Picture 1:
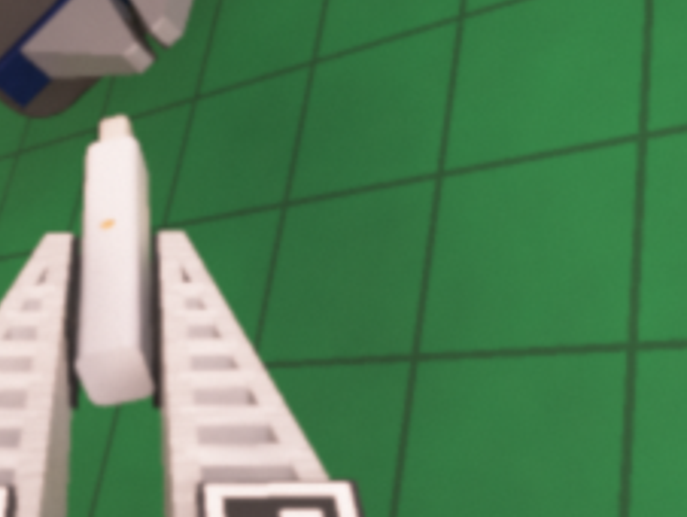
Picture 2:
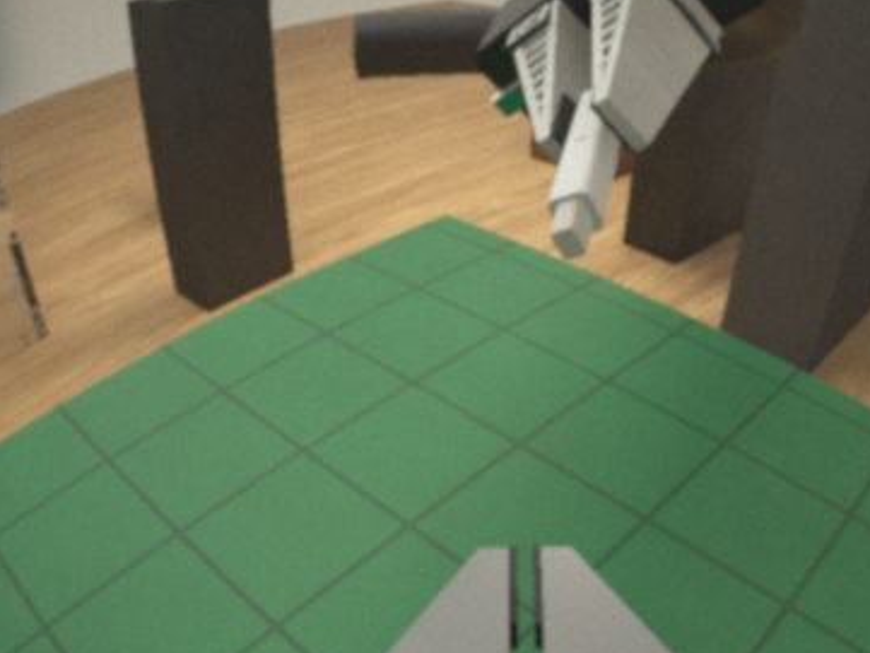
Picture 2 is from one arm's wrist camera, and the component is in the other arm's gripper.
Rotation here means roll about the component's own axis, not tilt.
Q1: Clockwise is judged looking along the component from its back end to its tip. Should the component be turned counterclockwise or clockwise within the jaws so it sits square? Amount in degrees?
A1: Clockwise, 15°
